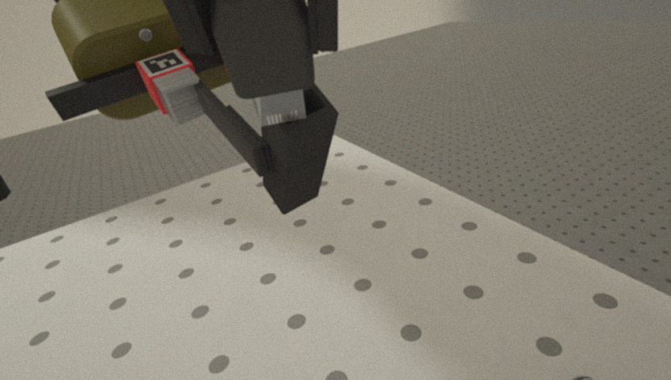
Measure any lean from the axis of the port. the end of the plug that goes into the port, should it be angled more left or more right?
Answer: left
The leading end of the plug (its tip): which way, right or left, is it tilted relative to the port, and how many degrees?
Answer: Right, 9.1°
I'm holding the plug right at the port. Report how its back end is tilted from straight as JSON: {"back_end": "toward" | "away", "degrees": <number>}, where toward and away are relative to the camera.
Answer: {"back_end": "toward", "degrees": 1.9}
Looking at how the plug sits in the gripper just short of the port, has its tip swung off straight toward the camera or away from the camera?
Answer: Its tip has swung 1.9° away from the camera.
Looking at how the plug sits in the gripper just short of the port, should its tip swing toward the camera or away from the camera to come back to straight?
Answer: Its tip should swing 1.9° toward the camera.
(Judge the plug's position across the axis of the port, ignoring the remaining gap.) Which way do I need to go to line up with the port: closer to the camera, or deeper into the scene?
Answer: Deeper into the scene.
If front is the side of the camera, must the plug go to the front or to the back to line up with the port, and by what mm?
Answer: To the back, 3.6 mm.
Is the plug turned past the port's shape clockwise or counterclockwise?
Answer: clockwise
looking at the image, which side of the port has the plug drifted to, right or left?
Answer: left
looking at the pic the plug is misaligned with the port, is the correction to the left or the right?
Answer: to the right
